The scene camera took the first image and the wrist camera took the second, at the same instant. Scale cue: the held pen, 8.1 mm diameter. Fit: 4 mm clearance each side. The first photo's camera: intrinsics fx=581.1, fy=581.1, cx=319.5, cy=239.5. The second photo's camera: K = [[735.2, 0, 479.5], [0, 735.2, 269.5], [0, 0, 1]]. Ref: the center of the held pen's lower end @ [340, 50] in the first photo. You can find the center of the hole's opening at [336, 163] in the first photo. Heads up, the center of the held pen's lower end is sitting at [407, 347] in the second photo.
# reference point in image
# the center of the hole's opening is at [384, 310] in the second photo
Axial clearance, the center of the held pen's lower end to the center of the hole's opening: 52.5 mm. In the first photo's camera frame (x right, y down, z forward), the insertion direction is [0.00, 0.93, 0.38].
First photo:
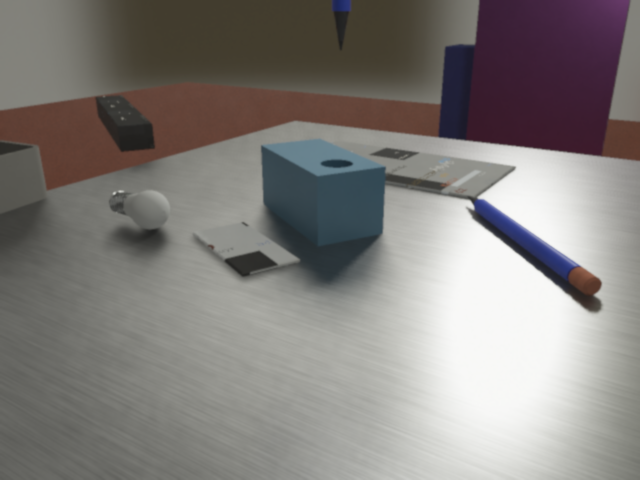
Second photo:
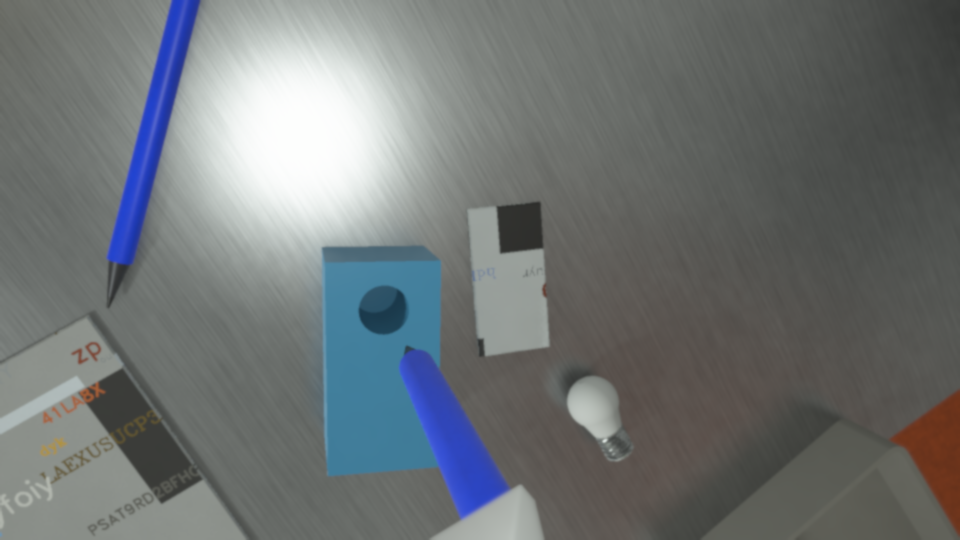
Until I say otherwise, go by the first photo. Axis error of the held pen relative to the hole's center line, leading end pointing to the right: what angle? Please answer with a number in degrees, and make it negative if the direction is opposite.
0

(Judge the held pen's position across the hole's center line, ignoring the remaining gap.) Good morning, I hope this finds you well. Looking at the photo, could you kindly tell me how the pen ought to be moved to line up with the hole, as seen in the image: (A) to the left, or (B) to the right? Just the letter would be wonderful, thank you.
A

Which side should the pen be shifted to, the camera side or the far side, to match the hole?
The far side, 2.4 mm.

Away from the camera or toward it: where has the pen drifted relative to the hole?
Toward it
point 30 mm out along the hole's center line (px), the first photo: [337, 100]
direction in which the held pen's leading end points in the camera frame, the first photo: [0.00, 0.93, 0.37]
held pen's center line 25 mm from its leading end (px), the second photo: [423, 378]
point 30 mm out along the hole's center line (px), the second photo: [395, 334]
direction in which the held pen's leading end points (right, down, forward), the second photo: [-0.23, -0.17, 0.96]
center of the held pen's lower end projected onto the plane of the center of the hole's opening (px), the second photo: [383, 301]
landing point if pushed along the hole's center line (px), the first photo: [339, 164]
